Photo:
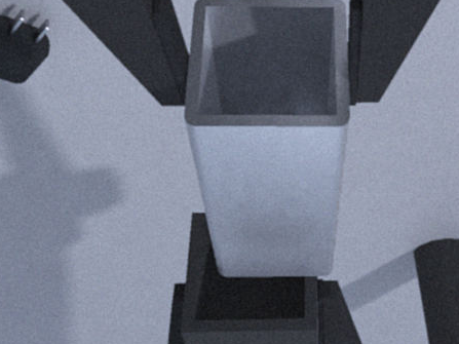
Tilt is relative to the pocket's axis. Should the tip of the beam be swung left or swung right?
It should be swung right.

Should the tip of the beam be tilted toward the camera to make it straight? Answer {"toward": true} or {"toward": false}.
{"toward": true}

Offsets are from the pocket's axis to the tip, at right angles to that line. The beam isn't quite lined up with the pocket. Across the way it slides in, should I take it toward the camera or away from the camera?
toward

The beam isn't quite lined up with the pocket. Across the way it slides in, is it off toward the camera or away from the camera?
away

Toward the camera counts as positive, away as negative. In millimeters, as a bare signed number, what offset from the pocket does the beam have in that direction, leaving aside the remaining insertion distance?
-2

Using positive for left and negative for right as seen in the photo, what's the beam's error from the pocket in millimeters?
-9 mm

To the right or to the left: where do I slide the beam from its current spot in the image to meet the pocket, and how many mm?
To the left, 9 mm

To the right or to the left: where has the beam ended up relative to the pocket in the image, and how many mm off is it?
To the right, 9 mm
